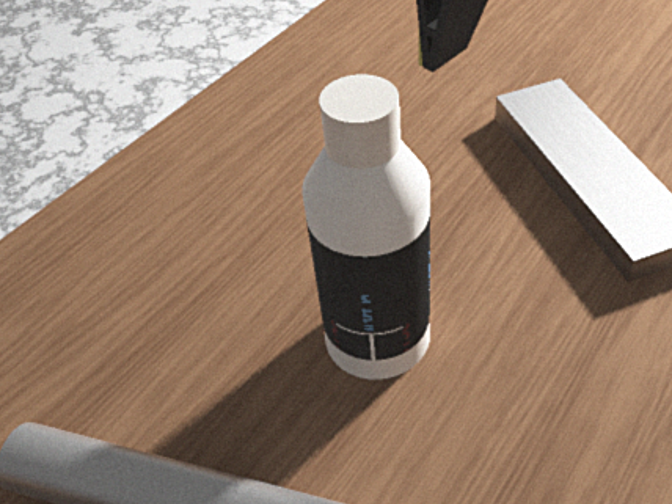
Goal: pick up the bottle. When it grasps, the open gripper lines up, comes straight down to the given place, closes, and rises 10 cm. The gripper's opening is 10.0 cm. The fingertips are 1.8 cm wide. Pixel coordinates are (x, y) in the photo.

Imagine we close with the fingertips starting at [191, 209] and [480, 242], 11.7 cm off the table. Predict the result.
The fingers miss it, and close on air.
